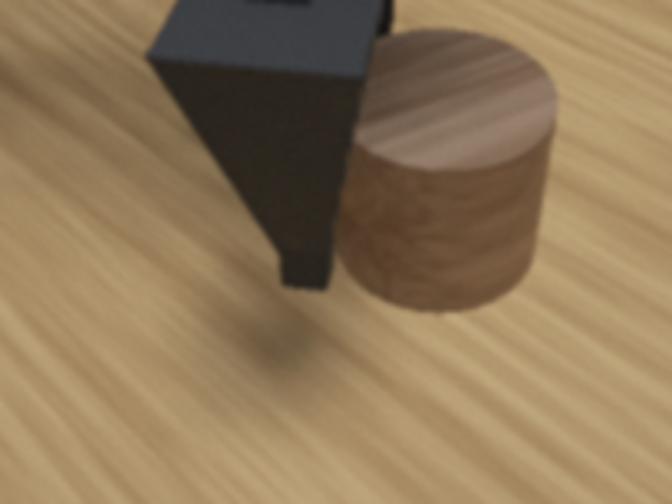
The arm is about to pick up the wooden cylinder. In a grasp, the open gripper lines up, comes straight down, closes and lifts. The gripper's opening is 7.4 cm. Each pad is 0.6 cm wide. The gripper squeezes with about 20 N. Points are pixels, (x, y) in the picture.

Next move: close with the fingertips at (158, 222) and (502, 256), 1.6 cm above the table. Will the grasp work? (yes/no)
no
